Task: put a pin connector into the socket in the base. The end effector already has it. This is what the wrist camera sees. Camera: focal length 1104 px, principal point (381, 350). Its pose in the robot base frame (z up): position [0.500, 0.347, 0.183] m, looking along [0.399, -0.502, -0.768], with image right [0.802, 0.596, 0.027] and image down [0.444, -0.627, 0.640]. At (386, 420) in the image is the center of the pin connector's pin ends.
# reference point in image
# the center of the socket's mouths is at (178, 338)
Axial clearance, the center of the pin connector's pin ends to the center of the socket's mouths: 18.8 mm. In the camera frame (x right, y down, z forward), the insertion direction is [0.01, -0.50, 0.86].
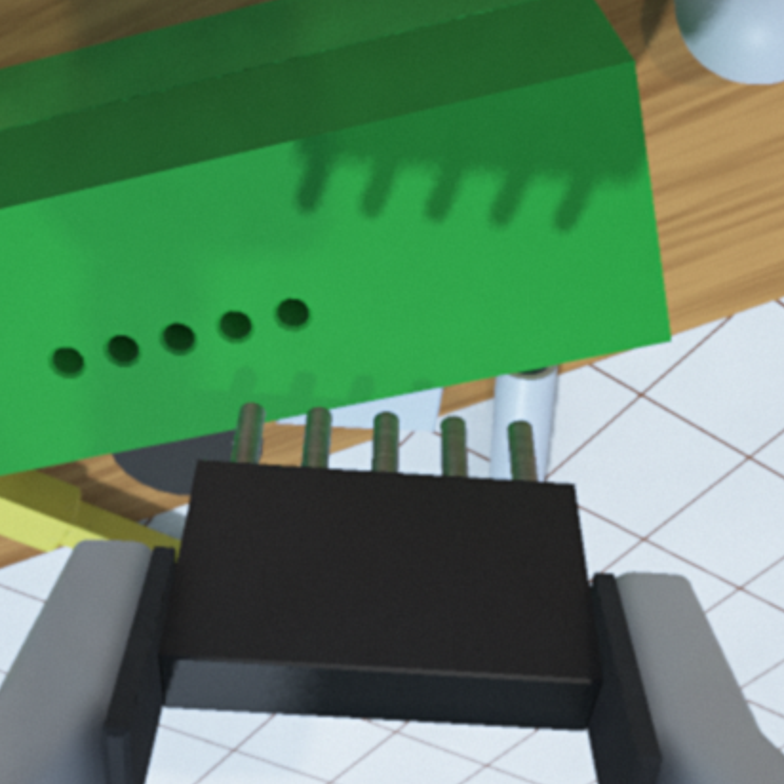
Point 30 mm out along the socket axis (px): (131, 472)
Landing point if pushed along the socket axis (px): (388, 342)

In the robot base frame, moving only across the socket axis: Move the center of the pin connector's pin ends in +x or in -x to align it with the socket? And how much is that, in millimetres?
-x, 22.7 mm

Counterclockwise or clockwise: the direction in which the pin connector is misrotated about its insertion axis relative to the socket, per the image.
clockwise

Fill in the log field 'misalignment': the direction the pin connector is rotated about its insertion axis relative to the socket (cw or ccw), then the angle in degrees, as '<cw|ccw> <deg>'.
cw 18

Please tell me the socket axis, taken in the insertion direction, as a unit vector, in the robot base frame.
[0.13, -0.11, -0.99]
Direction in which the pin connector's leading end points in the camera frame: [0.02, -0.66, 0.75]

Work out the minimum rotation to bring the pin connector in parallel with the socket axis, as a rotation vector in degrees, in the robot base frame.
[-9, -6, -1]
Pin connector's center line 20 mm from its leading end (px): (382, 553)

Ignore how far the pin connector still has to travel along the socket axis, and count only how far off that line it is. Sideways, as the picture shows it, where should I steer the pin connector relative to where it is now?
Further left

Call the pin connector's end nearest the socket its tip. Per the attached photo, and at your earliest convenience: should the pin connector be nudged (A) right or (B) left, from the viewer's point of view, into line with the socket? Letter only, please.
B

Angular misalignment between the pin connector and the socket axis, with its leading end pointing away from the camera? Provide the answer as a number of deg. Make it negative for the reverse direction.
-11

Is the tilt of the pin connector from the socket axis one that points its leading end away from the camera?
No

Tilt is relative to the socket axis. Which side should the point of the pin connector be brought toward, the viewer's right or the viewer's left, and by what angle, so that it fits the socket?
The viewer's right, 2°

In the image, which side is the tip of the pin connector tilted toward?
Left
